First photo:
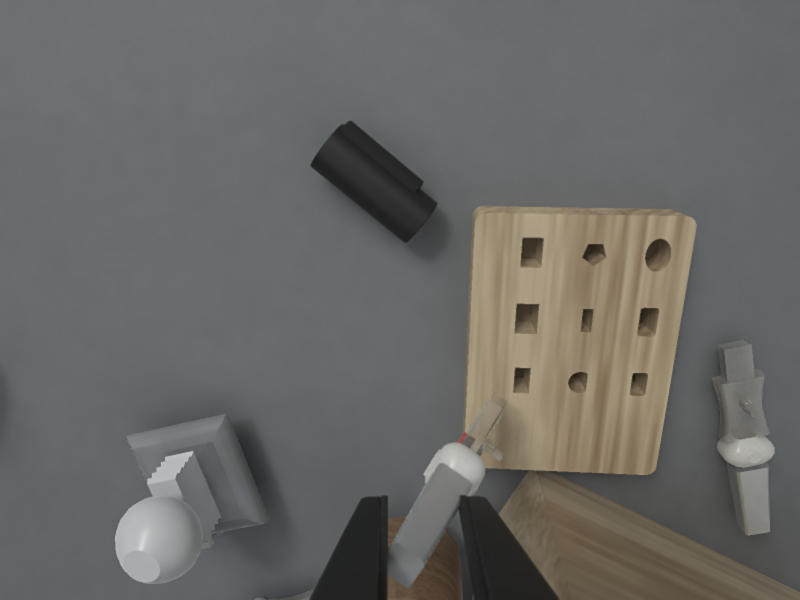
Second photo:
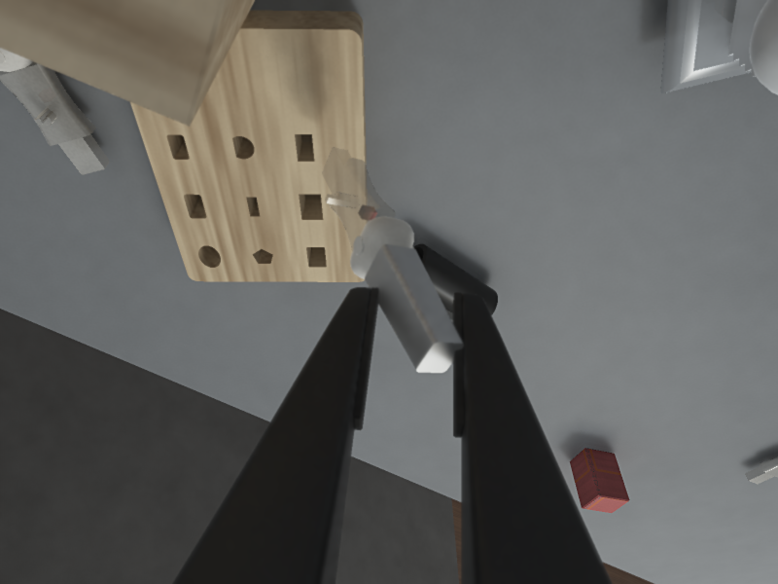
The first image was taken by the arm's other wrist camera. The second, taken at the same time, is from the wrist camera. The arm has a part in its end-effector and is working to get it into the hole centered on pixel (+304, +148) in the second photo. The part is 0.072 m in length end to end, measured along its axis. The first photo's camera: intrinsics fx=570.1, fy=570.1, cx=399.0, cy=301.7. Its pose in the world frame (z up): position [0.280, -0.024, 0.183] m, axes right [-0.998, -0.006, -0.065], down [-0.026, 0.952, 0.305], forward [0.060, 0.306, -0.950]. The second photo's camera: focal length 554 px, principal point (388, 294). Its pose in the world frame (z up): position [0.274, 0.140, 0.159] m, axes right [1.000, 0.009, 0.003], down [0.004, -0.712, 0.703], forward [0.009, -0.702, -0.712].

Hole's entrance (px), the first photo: (521, 380)
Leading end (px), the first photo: (494, 406)
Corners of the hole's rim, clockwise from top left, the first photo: (514, 367), (530, 368), (528, 393), (513, 392)
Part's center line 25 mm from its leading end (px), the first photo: (471, 446)
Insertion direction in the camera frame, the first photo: [0.06, -0.31, 0.95]
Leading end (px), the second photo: (334, 161)
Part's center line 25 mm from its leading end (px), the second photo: (362, 214)
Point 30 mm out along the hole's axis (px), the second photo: (292, 209)
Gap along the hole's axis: 12 mm
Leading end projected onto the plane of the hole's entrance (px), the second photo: (337, 138)
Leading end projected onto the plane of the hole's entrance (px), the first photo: (491, 388)
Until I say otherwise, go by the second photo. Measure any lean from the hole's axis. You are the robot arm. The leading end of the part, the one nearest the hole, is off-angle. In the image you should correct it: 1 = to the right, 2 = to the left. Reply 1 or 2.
1
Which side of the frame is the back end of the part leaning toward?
Right
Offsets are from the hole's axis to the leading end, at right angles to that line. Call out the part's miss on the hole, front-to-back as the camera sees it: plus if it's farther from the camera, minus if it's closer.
-5 mm
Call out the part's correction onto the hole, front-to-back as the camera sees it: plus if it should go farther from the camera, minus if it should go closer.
+5 mm
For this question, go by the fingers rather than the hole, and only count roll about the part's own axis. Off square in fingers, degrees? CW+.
+26°
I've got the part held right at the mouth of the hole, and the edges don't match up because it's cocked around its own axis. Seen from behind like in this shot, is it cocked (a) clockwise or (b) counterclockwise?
a
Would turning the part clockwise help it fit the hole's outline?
No.
